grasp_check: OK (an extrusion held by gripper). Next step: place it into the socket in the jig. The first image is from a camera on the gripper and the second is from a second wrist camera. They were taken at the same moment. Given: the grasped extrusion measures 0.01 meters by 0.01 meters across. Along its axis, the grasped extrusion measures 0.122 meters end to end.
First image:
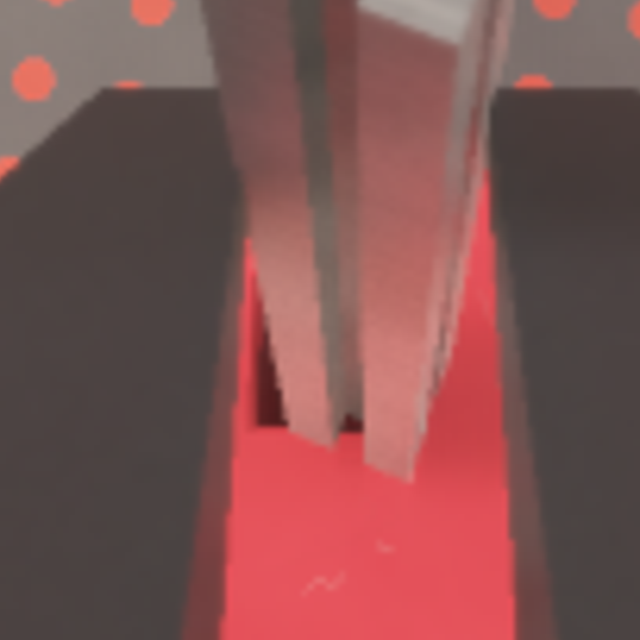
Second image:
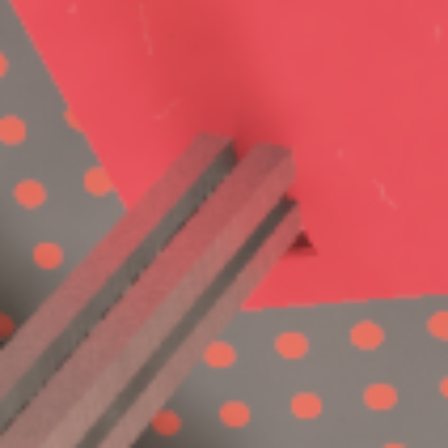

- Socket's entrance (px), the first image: (322, 352)
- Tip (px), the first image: (371, 391)
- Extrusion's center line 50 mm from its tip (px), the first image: (372, 265)
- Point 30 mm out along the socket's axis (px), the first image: (315, 279)
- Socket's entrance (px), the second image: (245, 214)
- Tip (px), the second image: (251, 180)
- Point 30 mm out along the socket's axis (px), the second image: (94, 394)
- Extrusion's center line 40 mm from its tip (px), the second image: (37, 430)
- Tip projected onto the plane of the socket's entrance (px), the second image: (251, 180)
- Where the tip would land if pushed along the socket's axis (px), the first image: (371, 391)

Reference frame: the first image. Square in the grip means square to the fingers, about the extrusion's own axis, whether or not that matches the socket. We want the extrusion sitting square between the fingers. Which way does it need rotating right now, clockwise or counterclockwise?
It needs rotating counterclockwise, by 21°.

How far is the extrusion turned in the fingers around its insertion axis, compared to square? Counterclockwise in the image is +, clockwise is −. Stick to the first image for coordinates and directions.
-21°

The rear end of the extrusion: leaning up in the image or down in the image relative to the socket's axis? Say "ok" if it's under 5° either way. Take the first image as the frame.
ok

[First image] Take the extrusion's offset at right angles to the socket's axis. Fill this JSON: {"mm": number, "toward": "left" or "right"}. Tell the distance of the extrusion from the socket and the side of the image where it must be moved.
{"mm": 3.9, "toward": "left"}

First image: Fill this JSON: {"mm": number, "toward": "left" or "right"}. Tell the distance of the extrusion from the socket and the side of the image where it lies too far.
{"mm": 3.9, "toward": "right"}

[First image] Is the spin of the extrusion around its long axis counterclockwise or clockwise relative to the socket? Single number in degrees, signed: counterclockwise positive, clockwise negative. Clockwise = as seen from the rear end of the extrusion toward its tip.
-21

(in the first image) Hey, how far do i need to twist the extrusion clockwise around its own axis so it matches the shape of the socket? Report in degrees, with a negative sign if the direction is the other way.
-21

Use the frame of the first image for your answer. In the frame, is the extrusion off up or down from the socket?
down

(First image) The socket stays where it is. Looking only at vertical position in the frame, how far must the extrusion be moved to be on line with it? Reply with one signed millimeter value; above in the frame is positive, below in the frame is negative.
+2.8 mm
